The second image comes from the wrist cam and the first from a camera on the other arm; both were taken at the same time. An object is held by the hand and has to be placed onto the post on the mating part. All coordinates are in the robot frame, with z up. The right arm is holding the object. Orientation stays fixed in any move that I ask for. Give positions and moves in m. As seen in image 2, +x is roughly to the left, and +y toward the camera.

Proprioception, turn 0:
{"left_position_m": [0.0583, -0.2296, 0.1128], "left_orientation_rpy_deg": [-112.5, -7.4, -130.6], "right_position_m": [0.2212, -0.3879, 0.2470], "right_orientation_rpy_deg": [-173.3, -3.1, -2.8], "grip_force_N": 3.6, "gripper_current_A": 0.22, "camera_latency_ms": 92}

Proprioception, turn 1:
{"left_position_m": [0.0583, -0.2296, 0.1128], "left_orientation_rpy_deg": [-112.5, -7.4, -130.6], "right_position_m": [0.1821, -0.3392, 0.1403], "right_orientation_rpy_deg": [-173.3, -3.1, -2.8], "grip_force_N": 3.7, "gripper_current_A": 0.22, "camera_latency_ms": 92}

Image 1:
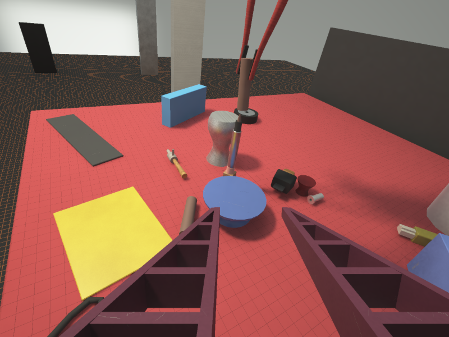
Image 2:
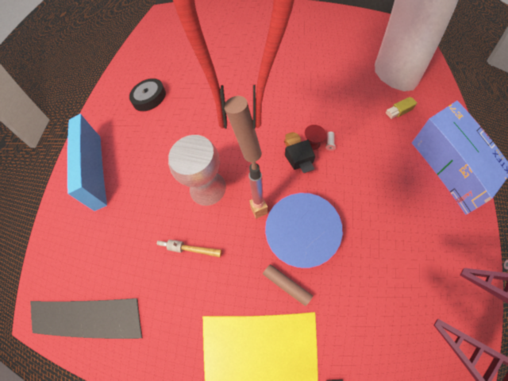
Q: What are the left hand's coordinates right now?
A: [0.0583, -0.2296, 0.1128]

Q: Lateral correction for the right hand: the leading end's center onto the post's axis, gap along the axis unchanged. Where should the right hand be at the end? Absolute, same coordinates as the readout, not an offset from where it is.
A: [0.1818, -0.3365, 0.1403]

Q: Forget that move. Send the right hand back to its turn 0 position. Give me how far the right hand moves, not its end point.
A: [0.0391, -0.0487, 0.1067]
